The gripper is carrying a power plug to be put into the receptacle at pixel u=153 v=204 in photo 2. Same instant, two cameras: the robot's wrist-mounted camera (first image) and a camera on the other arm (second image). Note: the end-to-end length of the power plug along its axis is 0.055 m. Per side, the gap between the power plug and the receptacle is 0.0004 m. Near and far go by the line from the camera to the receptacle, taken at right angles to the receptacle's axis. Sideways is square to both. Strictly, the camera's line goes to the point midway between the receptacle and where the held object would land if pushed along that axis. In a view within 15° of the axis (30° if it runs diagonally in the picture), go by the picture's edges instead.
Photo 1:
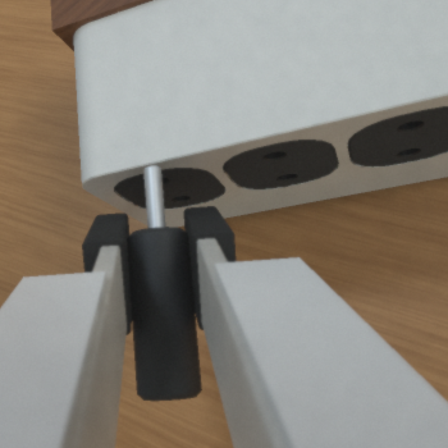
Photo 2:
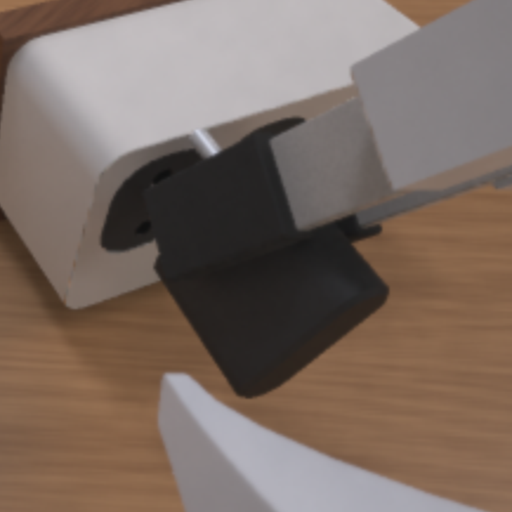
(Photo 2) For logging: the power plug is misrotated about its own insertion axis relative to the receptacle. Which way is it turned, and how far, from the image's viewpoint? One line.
clockwise 20 degrees
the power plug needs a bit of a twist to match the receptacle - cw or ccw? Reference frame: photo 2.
ccw
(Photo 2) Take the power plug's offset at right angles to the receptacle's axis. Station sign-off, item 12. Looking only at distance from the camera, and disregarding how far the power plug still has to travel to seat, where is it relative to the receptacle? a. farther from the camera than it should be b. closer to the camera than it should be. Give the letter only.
b
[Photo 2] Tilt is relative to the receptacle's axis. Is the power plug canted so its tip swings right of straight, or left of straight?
Right
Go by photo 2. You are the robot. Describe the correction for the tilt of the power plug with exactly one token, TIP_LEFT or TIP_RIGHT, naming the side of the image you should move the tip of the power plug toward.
TIP_LEFT
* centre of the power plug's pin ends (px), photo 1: (153, 178)
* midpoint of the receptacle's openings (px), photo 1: (171, 190)
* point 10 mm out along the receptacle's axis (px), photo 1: (174, 223)
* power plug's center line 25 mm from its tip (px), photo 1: (160, 271)
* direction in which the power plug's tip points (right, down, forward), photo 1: [-0.06, -0.98, 0.21]
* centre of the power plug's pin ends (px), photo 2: (172, 162)
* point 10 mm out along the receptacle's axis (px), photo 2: (175, 231)
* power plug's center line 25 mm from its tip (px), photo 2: (230, 240)
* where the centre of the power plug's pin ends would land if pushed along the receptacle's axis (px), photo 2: (170, 160)
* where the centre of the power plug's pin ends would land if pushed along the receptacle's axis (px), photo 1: (152, 174)
